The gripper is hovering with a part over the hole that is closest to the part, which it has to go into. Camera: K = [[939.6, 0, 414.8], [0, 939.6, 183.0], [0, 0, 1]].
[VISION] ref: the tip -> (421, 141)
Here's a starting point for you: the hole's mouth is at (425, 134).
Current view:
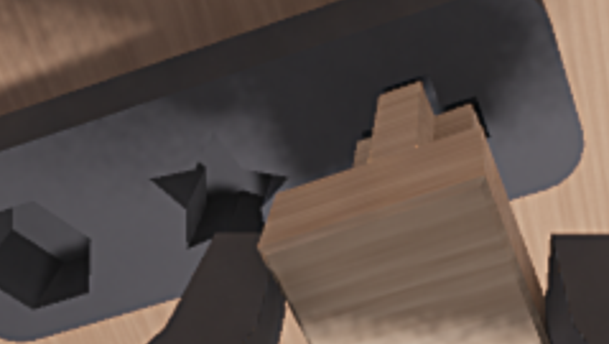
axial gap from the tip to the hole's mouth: 10 mm

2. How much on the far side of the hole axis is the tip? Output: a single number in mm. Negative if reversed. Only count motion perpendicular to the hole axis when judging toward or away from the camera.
-3

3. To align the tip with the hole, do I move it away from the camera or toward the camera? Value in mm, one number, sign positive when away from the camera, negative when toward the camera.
3

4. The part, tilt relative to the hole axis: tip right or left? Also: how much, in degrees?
right, 1 deg

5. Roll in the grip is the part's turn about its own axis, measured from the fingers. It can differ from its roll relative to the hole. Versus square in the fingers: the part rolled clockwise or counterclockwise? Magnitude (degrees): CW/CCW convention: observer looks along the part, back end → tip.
counterclockwise, 21 deg
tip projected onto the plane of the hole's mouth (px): (422, 120)
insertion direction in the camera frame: [0.01, -0.46, 0.89]
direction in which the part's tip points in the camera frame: [0.03, -0.46, 0.89]
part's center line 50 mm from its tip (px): (413, 283)
